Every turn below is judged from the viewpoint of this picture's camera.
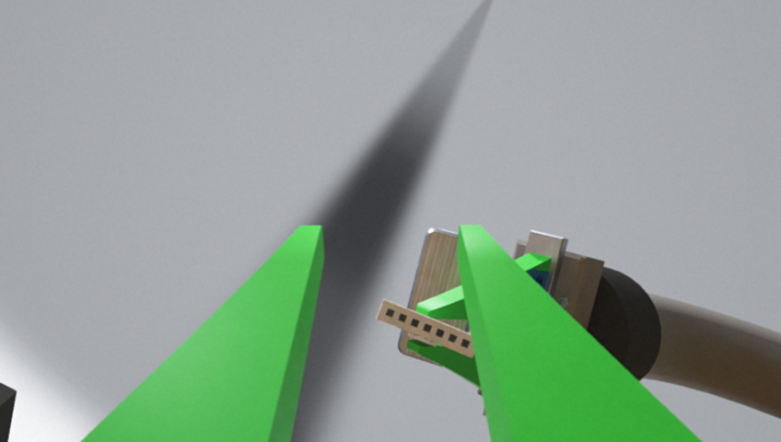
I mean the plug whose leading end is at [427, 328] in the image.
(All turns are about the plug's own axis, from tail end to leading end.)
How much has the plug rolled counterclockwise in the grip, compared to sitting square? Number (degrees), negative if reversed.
-7
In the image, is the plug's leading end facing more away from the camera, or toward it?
toward
